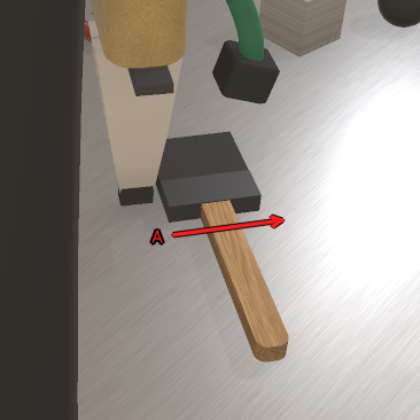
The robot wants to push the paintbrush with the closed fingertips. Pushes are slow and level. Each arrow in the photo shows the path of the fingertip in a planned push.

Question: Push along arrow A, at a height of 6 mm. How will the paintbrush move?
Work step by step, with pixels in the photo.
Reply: The push goes from (173, 234) to (281, 220).
In the photo, it goes mostly right.
The center of mass is at (214, 208).
The push's line passes below the center of mass.
Pushing right, below the center of mass, turns it counterclockwise.
Answer: It slides, and turns counterclockwise by about 40° (seen from above).
